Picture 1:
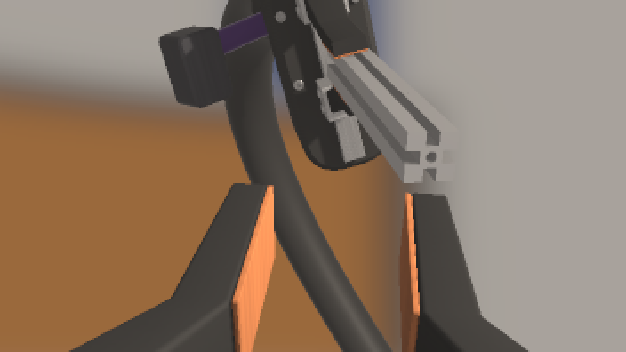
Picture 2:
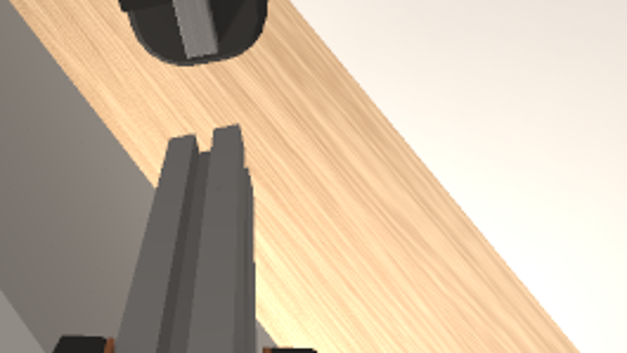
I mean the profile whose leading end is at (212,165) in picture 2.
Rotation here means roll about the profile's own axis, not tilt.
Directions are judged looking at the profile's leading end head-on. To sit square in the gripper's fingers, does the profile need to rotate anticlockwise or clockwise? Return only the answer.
Anticlockwise
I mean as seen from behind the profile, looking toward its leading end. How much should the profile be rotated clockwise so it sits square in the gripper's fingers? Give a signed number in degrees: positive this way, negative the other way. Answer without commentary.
+15
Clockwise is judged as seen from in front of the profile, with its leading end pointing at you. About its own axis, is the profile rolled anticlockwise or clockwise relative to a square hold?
Clockwise
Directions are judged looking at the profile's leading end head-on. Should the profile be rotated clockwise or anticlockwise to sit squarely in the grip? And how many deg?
15 degrees anticlockwise
